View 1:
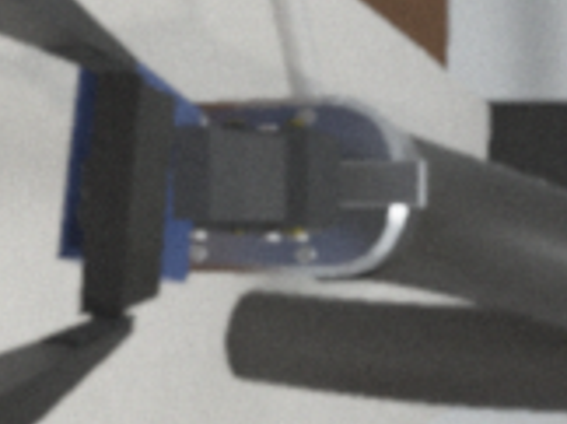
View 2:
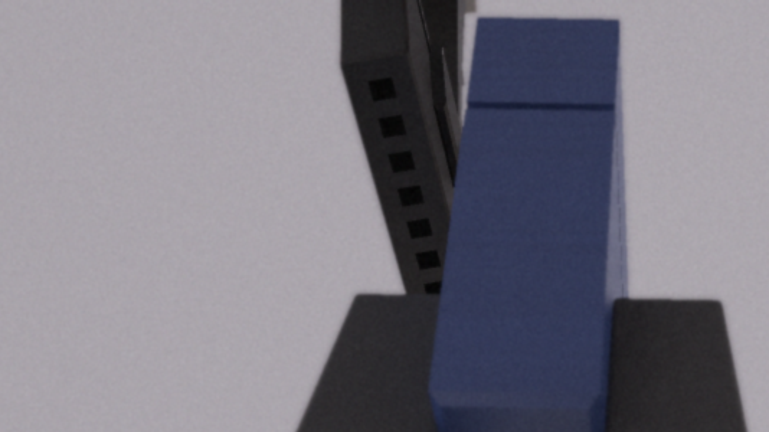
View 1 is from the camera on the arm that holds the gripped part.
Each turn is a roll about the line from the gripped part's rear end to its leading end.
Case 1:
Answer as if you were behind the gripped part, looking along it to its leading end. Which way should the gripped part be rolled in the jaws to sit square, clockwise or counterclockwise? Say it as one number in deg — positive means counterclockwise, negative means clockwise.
+5

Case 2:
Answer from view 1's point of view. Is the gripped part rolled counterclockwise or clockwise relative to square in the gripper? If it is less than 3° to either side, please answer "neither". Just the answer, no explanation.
clockwise

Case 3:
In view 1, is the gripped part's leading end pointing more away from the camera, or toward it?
away

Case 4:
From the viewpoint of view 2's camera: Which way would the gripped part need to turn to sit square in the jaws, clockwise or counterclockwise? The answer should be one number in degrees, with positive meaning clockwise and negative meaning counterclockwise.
+5
